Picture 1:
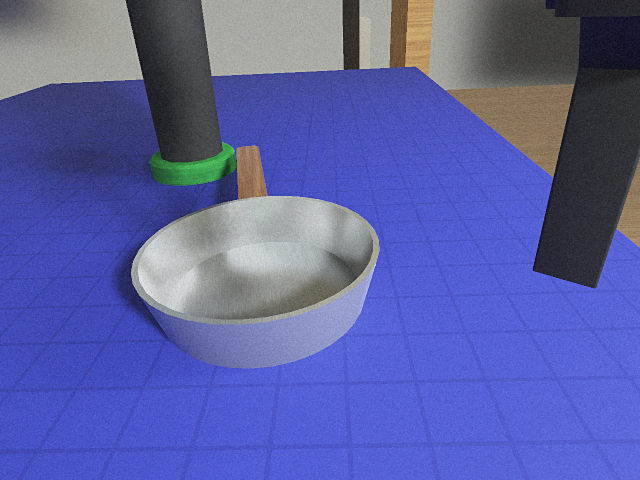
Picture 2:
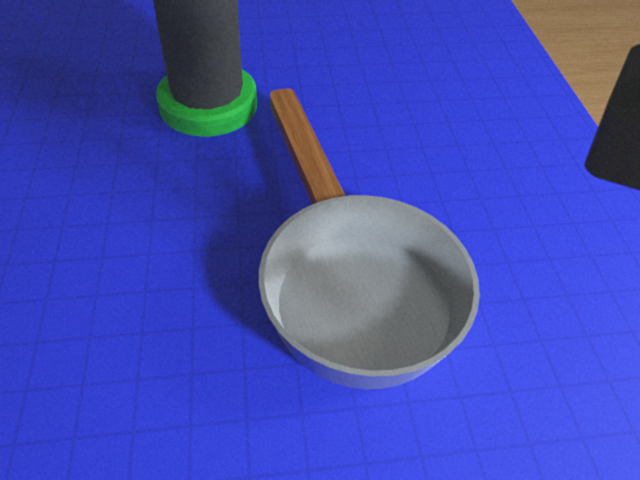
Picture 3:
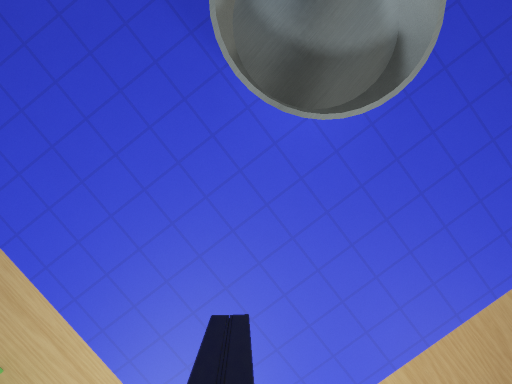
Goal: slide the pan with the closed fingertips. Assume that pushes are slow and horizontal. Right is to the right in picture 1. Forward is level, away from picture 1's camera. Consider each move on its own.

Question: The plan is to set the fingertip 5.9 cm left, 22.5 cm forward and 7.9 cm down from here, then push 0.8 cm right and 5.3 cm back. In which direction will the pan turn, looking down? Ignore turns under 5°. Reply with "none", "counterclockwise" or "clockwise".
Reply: clockwise

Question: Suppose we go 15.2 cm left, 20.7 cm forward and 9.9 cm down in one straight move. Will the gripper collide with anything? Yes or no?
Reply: Yes

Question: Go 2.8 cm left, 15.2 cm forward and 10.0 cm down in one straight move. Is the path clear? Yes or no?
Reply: No

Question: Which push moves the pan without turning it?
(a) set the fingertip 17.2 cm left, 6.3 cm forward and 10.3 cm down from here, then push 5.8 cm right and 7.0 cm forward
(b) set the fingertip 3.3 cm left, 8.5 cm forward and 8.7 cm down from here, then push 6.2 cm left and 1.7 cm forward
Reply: (a)

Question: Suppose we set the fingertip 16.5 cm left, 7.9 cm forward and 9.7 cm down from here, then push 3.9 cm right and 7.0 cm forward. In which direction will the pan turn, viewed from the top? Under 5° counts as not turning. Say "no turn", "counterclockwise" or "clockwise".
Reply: clockwise

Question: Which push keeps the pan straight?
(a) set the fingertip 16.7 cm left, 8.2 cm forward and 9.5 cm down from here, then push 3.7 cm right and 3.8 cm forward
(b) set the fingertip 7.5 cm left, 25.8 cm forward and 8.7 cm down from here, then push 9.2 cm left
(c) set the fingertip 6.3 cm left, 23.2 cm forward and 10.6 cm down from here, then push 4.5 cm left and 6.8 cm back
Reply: (a)

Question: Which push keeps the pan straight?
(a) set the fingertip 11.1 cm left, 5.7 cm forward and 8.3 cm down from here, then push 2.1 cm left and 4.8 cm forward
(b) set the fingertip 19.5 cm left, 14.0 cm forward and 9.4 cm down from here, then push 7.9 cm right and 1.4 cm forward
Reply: (b)

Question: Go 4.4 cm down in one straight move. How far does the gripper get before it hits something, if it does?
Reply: All the way

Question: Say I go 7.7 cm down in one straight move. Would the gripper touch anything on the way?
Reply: No.
